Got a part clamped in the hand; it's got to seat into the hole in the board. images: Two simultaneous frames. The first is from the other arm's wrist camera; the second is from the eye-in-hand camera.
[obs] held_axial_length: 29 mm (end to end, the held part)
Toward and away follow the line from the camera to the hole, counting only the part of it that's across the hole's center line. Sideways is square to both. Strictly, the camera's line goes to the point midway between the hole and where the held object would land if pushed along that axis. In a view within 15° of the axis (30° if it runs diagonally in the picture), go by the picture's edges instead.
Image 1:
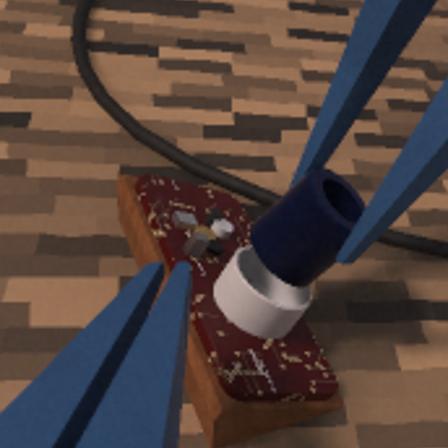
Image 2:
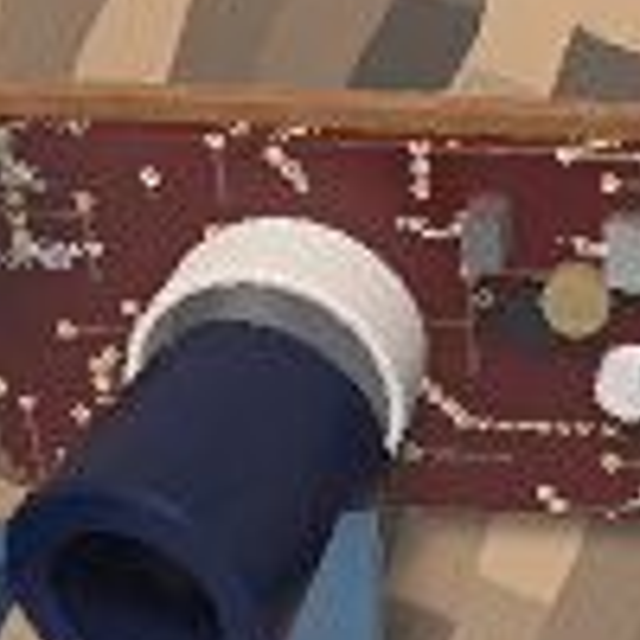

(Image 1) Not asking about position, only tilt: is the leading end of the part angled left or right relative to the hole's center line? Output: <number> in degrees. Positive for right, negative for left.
-11
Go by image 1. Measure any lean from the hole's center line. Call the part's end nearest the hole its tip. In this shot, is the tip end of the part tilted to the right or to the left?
It's tilted to the left.
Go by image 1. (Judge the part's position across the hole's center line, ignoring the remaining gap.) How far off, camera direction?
1 mm too far from the camera.
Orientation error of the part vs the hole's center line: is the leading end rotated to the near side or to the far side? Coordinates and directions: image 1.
Far side
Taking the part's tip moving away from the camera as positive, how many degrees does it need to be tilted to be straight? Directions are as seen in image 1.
-3°
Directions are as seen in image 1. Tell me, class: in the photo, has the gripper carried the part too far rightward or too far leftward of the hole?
It has carried it too far leftward.
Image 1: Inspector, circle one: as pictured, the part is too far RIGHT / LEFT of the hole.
Left
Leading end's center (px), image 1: (282, 252)
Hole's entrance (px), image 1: (274, 276)
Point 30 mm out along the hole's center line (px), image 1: (322, 211)
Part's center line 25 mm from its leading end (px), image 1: (333, 208)
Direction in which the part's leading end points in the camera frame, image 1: [-0.70, 0.54, 0.46]
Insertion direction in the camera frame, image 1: [-0.57, 0.70, 0.44]
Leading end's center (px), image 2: (266, 434)
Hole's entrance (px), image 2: (263, 401)
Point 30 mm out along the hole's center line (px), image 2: (182, 547)
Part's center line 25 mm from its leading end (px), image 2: (156, 578)
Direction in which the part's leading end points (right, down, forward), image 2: [0.24, -0.61, 0.76]
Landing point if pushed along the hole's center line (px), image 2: (286, 396)
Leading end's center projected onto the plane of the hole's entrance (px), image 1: (269, 270)
